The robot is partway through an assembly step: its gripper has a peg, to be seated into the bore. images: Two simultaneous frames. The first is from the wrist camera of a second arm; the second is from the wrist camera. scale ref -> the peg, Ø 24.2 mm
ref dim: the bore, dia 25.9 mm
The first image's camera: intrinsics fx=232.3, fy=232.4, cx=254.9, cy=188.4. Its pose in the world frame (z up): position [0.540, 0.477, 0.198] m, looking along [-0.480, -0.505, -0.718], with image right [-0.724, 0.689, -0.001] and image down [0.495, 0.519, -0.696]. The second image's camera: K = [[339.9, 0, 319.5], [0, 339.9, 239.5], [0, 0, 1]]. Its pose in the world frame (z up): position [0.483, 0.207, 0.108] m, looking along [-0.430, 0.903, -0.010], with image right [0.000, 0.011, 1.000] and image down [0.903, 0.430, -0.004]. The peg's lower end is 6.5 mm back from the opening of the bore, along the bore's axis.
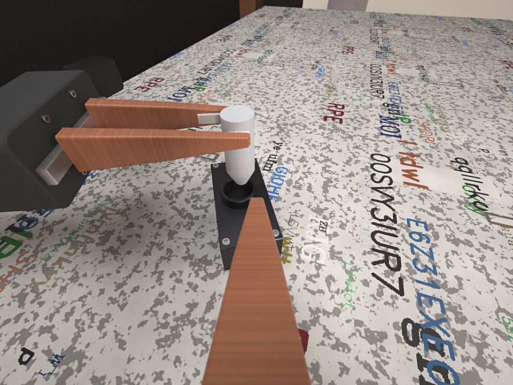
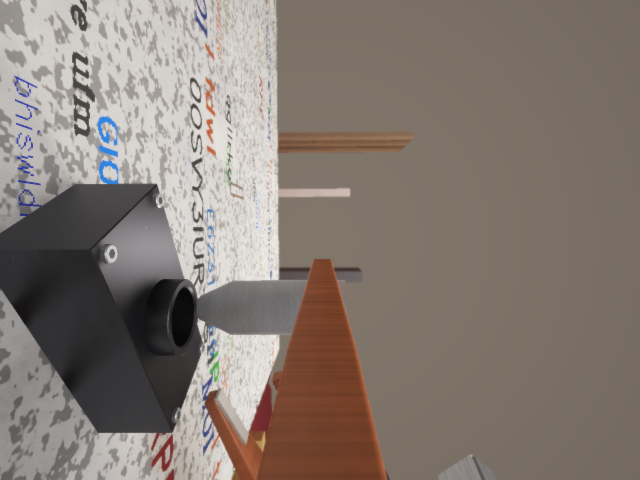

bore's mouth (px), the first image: (238, 188)
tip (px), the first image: (241, 180)
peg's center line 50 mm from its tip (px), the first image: (238, 132)
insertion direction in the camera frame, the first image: [0.00, 0.70, 0.72]
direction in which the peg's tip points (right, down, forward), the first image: [0.00, 0.70, 0.72]
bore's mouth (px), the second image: (185, 316)
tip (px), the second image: (201, 307)
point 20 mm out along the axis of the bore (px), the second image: (229, 316)
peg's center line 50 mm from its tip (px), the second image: (311, 307)
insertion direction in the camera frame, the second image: [-1.00, 0.00, 0.01]
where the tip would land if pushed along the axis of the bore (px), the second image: (186, 307)
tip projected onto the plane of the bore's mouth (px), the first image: (241, 185)
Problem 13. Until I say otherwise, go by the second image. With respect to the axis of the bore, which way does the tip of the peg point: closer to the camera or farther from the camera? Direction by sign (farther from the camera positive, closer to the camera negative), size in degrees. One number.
0
